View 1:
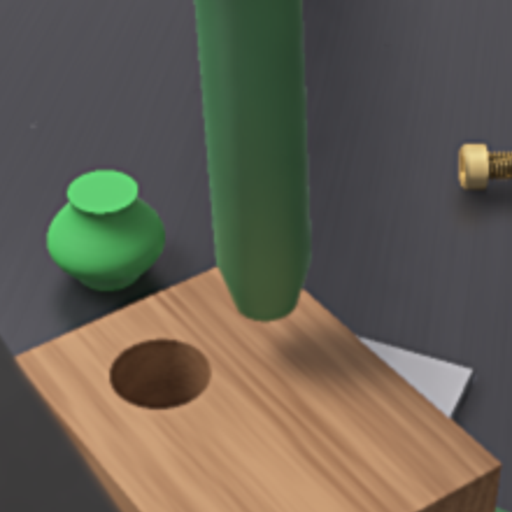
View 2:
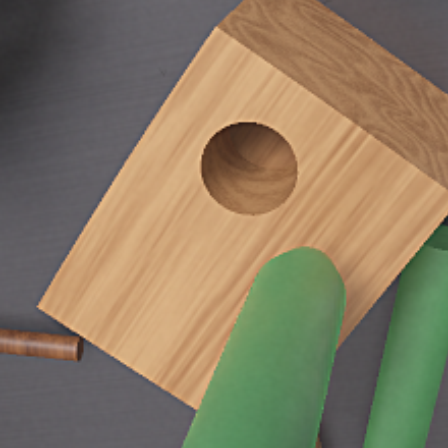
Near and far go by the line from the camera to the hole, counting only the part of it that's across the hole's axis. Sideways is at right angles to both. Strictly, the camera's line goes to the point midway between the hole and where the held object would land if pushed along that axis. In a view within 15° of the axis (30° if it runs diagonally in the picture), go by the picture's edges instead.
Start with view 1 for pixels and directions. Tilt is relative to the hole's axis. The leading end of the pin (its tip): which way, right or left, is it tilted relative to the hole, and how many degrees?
Right, 3°
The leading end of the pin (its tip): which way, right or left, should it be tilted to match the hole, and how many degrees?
Left, 3°
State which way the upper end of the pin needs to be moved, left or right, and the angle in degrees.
Right, 3 degrees
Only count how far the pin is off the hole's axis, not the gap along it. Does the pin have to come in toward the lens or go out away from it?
in
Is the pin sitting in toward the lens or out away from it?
out
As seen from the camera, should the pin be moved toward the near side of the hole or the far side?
near
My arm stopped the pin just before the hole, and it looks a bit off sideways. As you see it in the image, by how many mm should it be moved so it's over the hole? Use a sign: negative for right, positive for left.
+14 mm
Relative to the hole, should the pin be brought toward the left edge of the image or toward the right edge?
It should be brought toward the left edge.
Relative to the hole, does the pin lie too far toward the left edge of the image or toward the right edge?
It lies too far toward the right edge.
